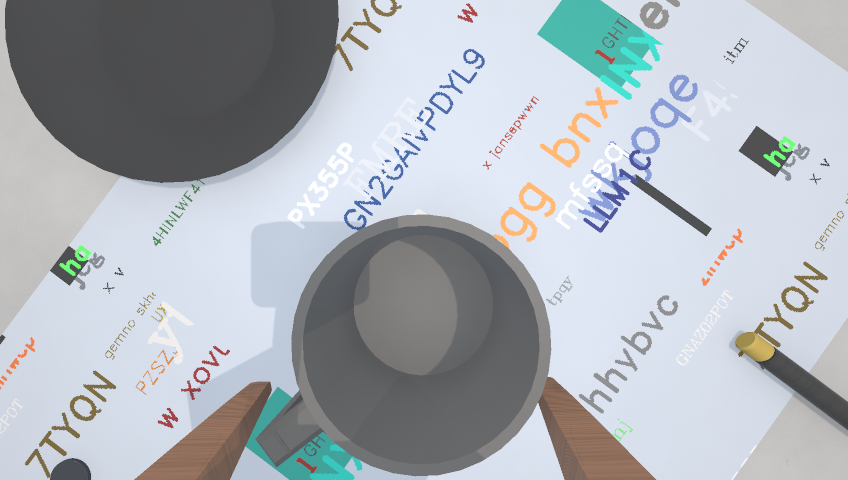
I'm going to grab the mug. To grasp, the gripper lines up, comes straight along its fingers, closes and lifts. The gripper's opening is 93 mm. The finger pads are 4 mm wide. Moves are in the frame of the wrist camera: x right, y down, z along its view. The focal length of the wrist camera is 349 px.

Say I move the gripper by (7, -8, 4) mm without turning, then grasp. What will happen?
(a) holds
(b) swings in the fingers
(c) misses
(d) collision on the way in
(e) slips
a

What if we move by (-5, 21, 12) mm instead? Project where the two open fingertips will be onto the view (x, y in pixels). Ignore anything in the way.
(271, 427) and (509, 423)

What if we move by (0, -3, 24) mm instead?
(296, 353) and (514, 349)

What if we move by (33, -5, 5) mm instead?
(366, 366) and (617, 362)

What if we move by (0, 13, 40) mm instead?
(308, 378) and (505, 374)

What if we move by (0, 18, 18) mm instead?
(290, 411) and (518, 407)

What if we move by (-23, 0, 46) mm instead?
(265, 346) and (456, 342)

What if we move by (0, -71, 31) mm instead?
(301, 197) and (510, 192)
